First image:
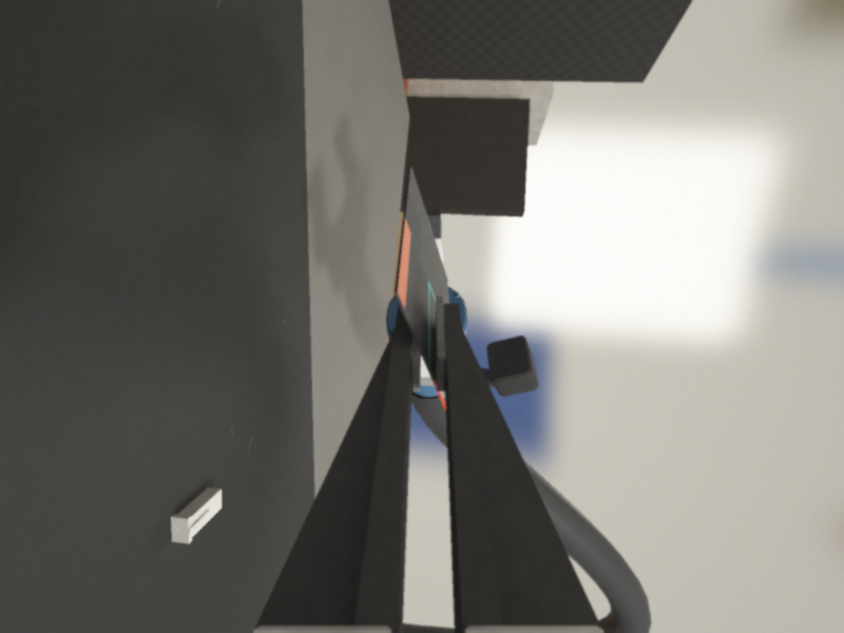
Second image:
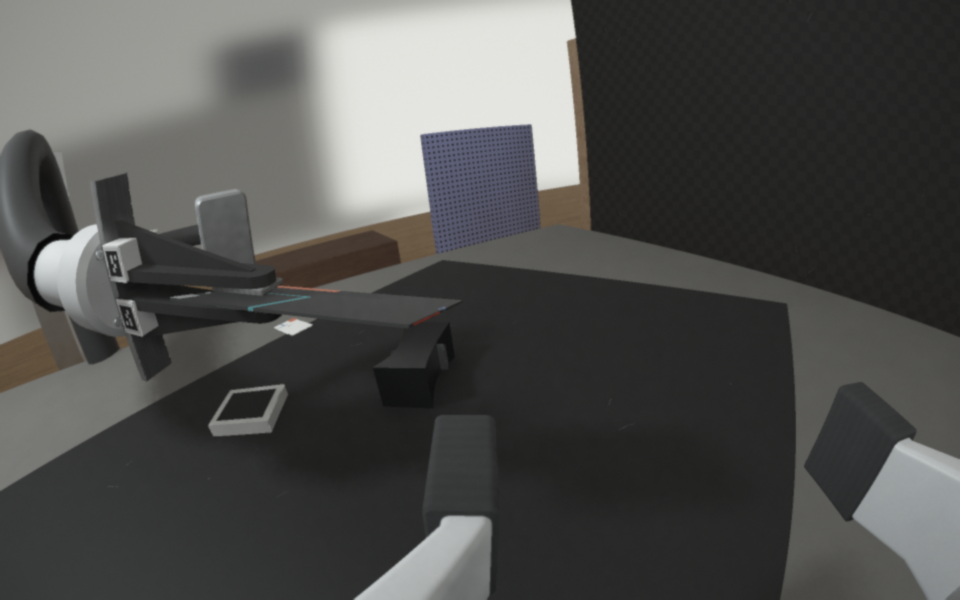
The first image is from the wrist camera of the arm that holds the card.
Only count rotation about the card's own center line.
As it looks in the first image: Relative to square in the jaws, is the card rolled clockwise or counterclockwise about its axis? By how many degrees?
Counterclockwise, 17°

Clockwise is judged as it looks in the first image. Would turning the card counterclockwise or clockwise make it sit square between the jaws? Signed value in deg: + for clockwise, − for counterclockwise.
17

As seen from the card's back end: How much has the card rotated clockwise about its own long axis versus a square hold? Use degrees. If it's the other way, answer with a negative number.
-17

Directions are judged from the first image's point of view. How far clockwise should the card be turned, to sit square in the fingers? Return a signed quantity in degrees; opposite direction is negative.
17

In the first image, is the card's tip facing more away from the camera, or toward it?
Away
